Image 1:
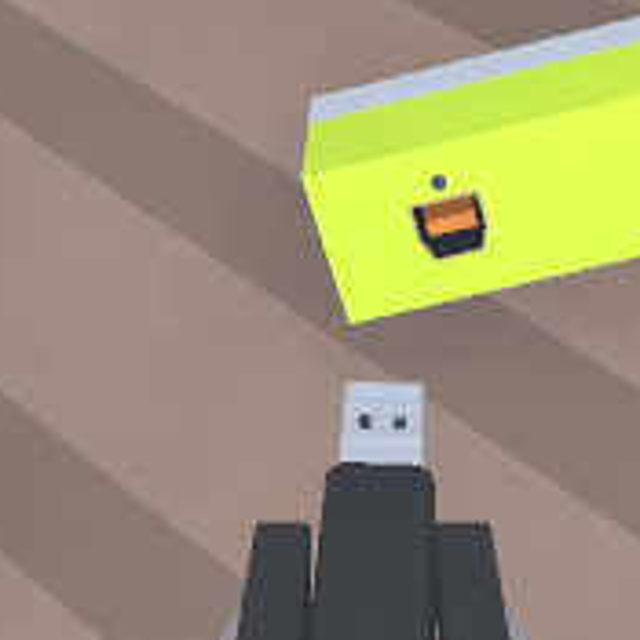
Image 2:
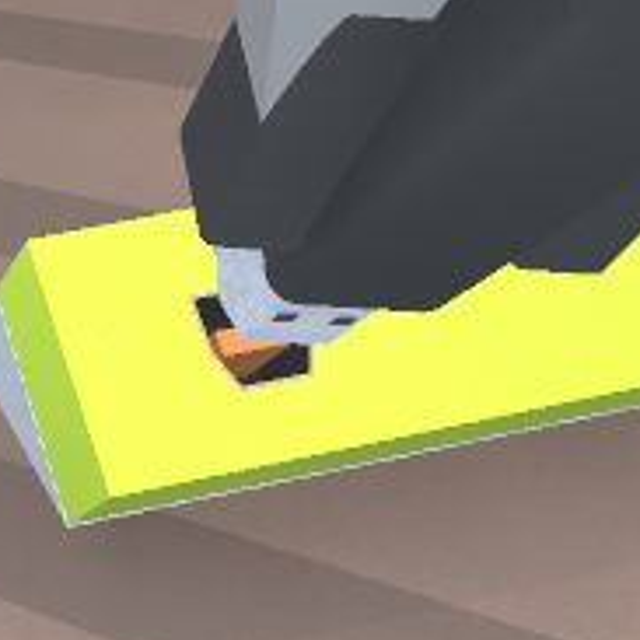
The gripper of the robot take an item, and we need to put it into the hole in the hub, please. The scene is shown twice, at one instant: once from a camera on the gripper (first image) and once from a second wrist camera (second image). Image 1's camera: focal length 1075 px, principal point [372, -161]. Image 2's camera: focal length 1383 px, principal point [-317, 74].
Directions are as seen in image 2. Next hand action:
Tilt the item's tail end 2° right, pivoting on its leading end. Twist it 16° counterclockwise, as seen from its tail end. Move the item 9.1 mm right and 4.5 mm toward the top of the picture. Then slide it straight in.
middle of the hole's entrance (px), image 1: [451, 227]
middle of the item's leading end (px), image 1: [384, 410]
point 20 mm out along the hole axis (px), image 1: [462, 331]
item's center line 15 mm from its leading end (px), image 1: [378, 530]
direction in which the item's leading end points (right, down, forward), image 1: [0.05, -0.24, 0.97]
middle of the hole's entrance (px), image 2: [258, 334]
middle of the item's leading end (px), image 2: [276, 290]
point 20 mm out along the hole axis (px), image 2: [358, 256]
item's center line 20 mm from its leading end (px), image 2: [401, 179]
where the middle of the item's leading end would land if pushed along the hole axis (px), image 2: [160, 386]
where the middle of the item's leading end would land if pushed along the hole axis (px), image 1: [384, 262]
